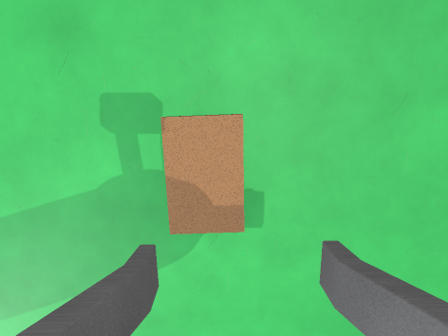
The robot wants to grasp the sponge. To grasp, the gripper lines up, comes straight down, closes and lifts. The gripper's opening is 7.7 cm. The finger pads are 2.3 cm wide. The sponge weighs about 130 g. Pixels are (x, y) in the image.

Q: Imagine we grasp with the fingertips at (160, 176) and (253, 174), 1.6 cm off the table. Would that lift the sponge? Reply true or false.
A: true
